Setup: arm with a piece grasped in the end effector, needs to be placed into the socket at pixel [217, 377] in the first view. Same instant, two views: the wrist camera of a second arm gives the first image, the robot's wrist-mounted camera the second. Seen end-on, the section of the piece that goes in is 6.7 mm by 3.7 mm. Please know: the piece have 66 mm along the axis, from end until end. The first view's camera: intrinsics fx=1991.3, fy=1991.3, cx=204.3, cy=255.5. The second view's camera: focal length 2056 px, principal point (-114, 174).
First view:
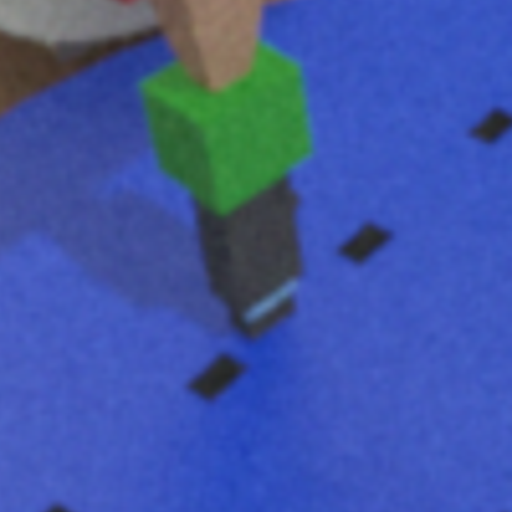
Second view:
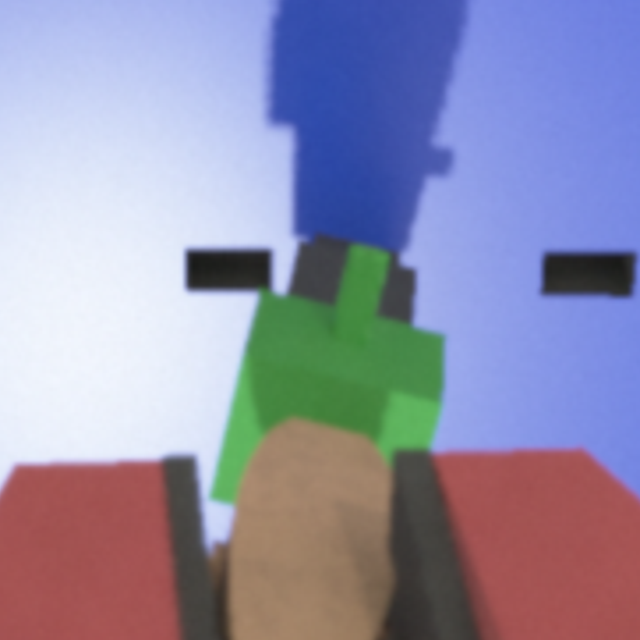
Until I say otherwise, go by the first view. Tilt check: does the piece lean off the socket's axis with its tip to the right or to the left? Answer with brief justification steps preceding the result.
Tip at (264, 319)
30 mm back along its center line: (226, 110)
If it were straight, that would be at (268, 106)
The difference has a component of 41.6 px to the left
At about 10.04 px/mm, that's 41.6 / 10.04 = 4.1 mm
Its back end leans asin(4.1 / 30) = 8° that way, so its tip points to the right
Answer: right

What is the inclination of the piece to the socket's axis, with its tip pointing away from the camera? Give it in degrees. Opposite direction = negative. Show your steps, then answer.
If it were straight, the piece would be seen about 45° from end-on
It's seen about 45° from end-on
Its back end leans 45 - 45 = 0°
Answer: 0

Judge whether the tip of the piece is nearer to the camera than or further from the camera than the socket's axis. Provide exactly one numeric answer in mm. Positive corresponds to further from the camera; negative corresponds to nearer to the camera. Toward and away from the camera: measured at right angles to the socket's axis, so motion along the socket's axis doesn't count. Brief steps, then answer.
The first view: tip at (264, 319), socket at (217, 377)
The second view: tip at (353, 263), socket at (229, 270)
Let g be the gap along the axis, d the offset away from the first view's camera, and s the offset to the right in the first view
s ≈ 5.0 mm
In the first view it looks 6.3 mm out along the axis: 0.69 g + 0.73 d - 0.01 s = 6.3
In the second view it looks -0.9 mm out along the axis: 0.44 g - 0.58 d + 0.69 s = -0.9
Solving: g = 0.7 mm, d = 8.0 mm
Answer: 8.0

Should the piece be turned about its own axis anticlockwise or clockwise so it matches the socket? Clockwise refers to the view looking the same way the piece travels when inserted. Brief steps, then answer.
Across its tip, its midline runs from (240, 336) to (287, 303)
Matched to the socket, that would run from (245, 338) to (282, 301)
So it's rolled about 12° clockwise
Answer: anticlockwise

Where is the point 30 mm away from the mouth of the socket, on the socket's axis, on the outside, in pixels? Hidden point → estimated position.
(216, 163)

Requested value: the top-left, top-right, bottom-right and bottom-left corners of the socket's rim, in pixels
(182, 387), (223, 350), (252, 367), (211, 404)

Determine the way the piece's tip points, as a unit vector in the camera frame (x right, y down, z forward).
[0.15, 0.72, 0.68]

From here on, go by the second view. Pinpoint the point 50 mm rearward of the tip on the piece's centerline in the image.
(304, 572)

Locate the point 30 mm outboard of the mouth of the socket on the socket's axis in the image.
(222, 472)

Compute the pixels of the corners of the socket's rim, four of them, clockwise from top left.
(183, 247), (274, 247), (274, 293), (184, 292)

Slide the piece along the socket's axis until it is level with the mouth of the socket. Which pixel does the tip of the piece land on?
(352, 259)

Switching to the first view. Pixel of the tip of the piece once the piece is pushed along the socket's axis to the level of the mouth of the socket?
(263, 323)
